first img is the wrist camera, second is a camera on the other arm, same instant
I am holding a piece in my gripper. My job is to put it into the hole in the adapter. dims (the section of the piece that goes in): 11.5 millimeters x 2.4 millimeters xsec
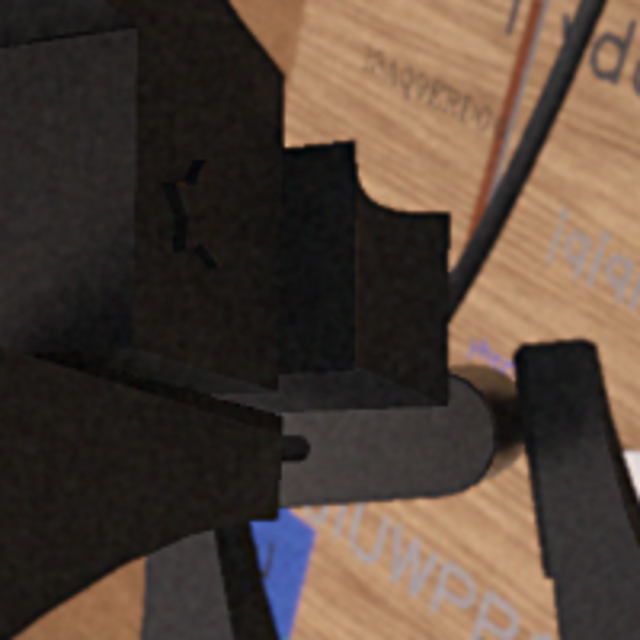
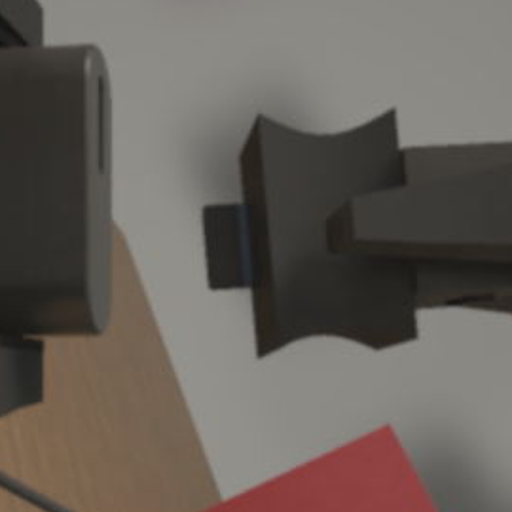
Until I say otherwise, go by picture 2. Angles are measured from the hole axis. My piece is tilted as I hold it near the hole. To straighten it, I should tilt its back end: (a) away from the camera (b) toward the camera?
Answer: b

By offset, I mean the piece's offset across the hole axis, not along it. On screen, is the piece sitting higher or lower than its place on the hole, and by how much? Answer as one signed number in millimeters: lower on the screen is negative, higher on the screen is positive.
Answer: -15.4 mm

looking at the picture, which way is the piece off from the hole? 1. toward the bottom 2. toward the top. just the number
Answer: 1

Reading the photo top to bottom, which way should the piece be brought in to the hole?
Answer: Toward the top

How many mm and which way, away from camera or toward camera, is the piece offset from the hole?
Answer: 7.2 mm away from the camera.
